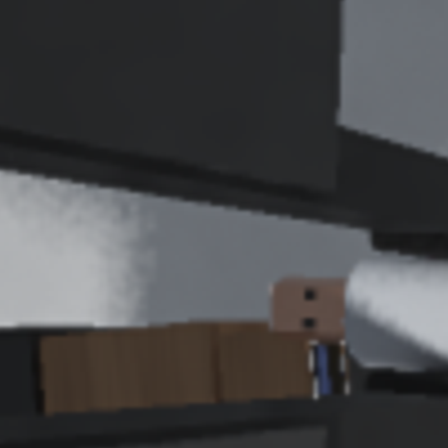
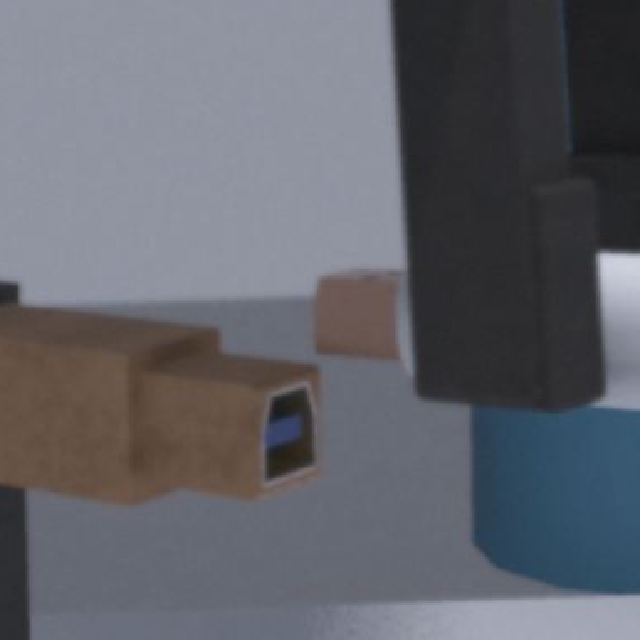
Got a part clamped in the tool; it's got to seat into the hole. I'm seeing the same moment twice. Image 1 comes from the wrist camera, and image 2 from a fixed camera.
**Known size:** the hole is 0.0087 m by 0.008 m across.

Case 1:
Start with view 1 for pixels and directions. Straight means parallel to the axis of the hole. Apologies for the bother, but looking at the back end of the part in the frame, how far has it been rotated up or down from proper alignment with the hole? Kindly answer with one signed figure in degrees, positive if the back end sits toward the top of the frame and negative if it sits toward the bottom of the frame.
-8°
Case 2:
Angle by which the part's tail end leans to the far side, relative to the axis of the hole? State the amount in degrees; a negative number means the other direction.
-4
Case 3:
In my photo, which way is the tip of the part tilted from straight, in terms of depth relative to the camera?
Away from the camera
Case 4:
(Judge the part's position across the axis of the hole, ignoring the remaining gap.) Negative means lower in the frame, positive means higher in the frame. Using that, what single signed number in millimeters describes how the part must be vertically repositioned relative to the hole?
-8.4 mm
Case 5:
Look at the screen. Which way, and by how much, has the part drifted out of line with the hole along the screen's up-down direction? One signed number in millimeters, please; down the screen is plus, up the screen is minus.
-8.4 mm
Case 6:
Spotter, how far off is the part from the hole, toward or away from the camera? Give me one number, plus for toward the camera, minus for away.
+10.2 mm
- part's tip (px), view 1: [287, 308]
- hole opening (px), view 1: [328, 369]
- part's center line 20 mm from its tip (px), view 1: [428, 314]
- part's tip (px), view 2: [338, 309]
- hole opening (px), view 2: [289, 432]
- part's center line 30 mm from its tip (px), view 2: [605, 329]
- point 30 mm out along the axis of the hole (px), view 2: [582, 475]
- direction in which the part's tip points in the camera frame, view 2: [-0.62, -0.01, 0.79]
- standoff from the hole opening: 0.7 mm
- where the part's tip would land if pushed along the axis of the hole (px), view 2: [332, 309]
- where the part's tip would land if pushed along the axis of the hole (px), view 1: [281, 308]
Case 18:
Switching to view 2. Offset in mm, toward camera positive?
-5.0 mm
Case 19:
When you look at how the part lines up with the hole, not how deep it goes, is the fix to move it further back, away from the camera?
No
